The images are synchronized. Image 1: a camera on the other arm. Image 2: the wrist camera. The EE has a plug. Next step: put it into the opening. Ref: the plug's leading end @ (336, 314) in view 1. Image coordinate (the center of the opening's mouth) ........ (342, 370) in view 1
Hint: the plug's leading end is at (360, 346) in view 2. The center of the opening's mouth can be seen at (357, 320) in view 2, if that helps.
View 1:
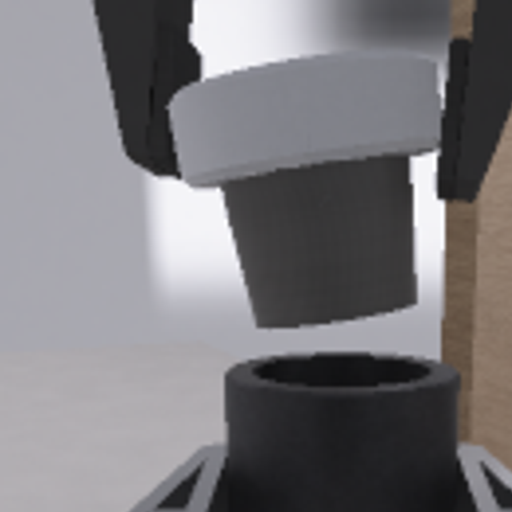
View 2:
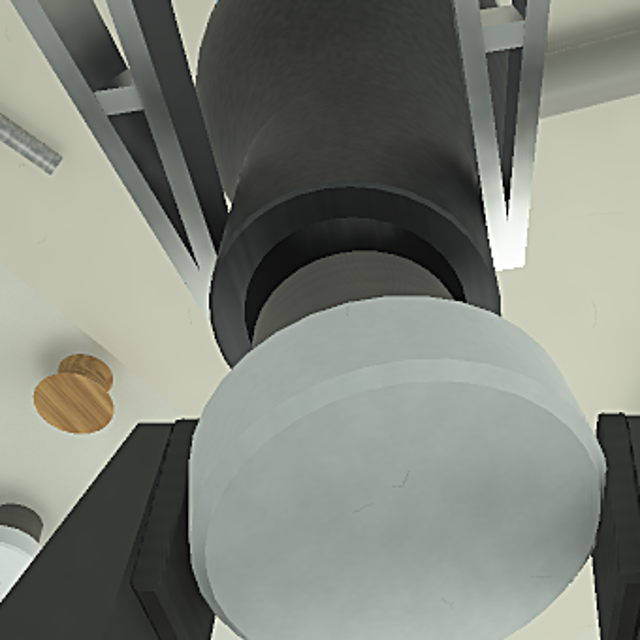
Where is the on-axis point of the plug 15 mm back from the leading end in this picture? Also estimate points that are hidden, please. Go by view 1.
(317, 185)
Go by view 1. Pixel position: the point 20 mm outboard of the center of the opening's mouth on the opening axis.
(342, 202)
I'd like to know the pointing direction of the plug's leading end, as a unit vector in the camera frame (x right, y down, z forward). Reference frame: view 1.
[0.15, 0.96, 0.24]
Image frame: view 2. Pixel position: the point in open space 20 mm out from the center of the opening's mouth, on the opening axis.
(354, 446)
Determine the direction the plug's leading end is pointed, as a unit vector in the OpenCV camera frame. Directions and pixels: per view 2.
[-0.24, -0.62, 0.75]
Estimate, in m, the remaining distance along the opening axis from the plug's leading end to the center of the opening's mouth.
0.0071 m
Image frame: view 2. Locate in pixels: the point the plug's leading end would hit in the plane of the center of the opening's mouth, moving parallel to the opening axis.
(361, 307)
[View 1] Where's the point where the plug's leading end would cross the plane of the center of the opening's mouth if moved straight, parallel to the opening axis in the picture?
(336, 372)
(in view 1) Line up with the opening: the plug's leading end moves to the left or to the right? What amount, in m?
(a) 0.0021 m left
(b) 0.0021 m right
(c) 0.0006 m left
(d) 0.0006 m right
d
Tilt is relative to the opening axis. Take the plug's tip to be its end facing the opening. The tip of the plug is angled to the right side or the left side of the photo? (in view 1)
It is angled to the right side.
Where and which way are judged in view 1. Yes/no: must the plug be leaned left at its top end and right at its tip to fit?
no
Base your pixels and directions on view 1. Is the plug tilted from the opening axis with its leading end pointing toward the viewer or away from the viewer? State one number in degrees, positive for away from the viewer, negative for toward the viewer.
-1
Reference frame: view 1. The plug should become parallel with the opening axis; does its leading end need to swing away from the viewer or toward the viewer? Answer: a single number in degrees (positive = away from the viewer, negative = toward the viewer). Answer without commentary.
1
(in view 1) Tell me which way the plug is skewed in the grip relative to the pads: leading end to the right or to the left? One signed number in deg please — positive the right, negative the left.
13
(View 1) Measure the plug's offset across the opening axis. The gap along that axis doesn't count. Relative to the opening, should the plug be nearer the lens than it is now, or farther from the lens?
Farther
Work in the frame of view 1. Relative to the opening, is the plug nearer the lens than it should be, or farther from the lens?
Nearer
